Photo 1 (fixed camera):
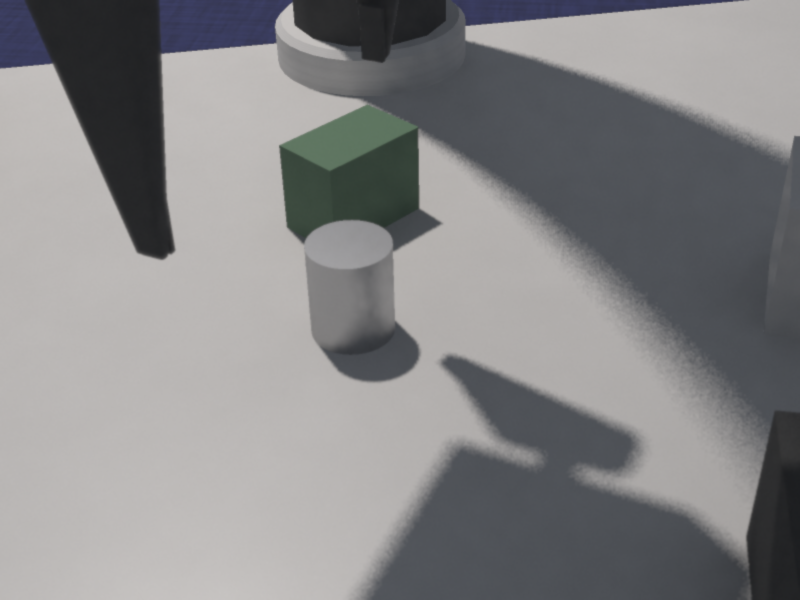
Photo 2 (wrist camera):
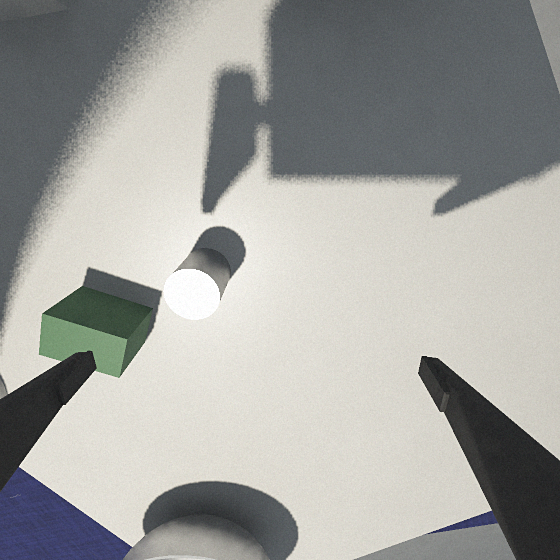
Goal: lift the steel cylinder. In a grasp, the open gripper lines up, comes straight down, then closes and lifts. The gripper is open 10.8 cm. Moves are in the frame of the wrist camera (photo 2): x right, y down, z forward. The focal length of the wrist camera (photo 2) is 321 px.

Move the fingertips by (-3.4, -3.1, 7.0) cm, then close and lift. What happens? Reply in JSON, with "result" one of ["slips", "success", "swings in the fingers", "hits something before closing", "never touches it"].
{"result": "success"}

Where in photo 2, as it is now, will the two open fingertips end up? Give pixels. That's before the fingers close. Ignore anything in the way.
(106, 271) and (301, 273)
